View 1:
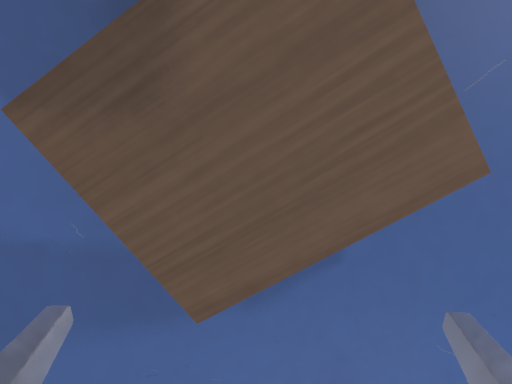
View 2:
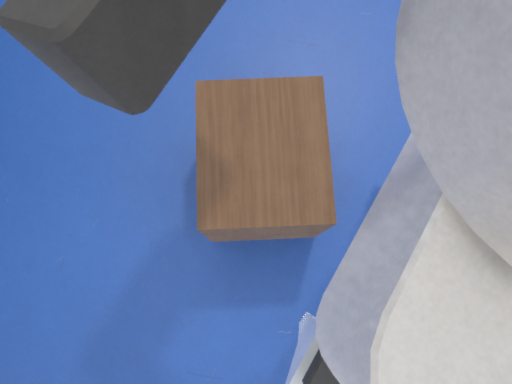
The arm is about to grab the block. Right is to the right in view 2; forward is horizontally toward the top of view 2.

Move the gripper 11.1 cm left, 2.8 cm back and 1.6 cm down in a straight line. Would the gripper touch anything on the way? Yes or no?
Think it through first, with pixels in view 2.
Path of the gripper's tip: (365, 216) to (126, 280)
Height above the table: 4.2 cm to 2.5 cm
After 4.2 cm, a finger hits the block at (327, 130).
Answer: Yes
